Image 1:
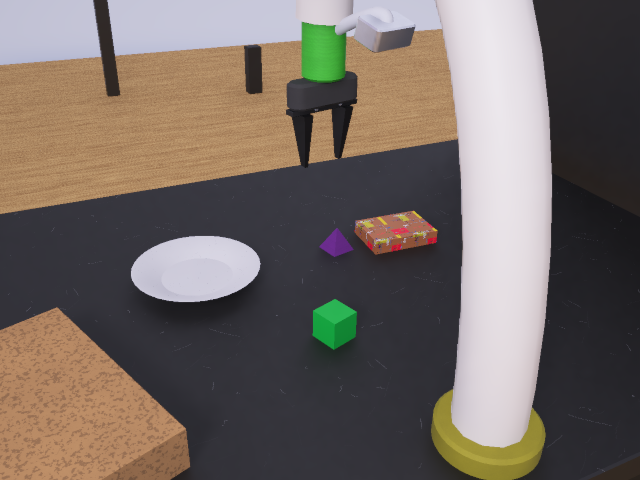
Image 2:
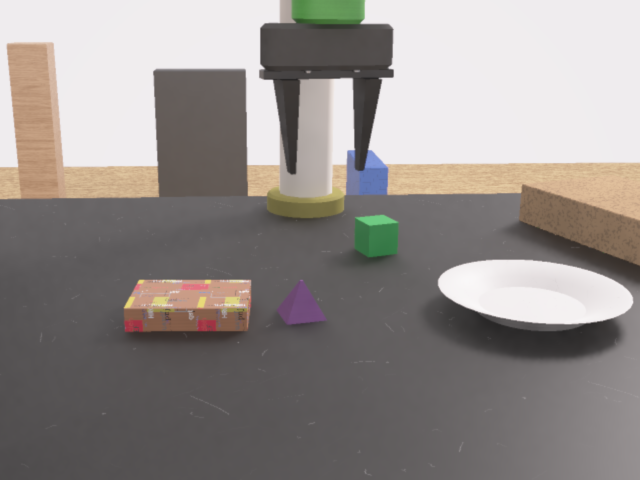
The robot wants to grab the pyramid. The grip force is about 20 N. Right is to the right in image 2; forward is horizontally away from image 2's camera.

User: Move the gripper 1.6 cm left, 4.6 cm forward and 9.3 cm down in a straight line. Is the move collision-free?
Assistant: Yes.
